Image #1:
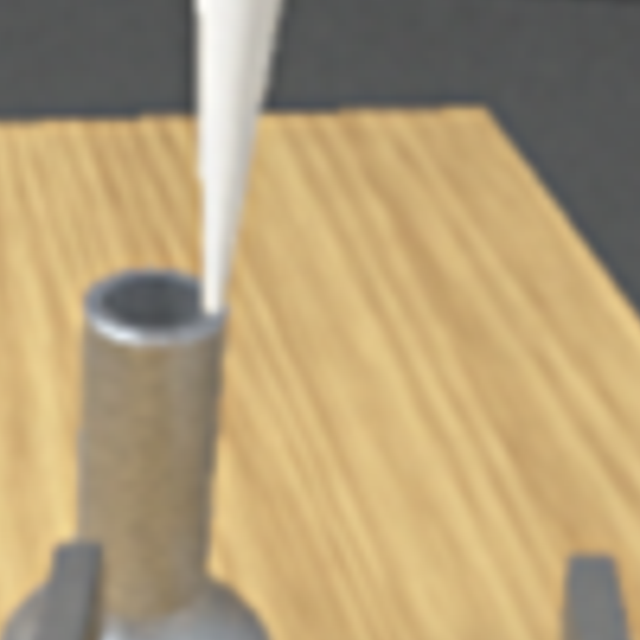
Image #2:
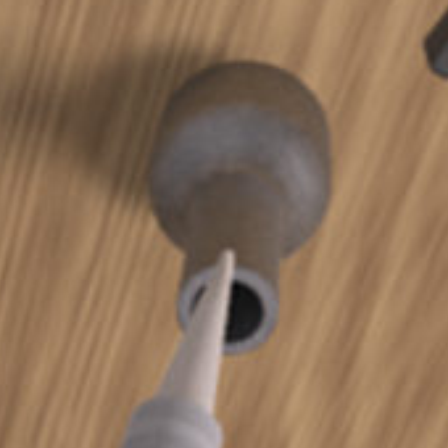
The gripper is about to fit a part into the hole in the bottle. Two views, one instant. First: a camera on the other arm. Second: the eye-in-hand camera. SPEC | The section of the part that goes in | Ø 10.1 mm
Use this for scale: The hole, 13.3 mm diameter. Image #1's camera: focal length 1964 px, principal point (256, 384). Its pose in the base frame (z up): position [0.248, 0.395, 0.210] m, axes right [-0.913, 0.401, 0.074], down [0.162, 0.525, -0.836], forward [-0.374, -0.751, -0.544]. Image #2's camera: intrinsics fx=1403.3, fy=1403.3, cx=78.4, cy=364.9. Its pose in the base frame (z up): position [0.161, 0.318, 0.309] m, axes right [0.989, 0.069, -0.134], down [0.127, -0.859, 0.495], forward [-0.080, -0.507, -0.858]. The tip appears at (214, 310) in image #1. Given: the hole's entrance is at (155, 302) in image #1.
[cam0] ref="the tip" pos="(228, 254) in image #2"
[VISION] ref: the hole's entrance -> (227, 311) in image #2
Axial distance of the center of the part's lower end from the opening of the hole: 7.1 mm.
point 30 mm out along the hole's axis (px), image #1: (167, 82)
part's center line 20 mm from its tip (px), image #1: (227, 143)
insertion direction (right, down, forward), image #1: [-0.07, 0.84, 0.54]
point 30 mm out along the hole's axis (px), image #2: (219, 397)
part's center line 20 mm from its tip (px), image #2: (205, 329)
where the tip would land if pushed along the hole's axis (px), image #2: (229, 237)
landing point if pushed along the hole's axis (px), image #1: (210, 360)
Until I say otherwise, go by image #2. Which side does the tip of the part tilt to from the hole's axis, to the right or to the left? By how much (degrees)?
7 degrees right
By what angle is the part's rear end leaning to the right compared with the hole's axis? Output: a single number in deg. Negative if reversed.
-7
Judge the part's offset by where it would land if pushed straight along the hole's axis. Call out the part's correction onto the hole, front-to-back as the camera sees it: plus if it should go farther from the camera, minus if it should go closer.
+15 mm
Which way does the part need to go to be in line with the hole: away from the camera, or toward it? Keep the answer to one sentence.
It needs to go away from the camera.
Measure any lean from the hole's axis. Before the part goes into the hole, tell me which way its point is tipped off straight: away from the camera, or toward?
Toward
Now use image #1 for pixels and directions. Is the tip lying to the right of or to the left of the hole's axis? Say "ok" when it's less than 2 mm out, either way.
right
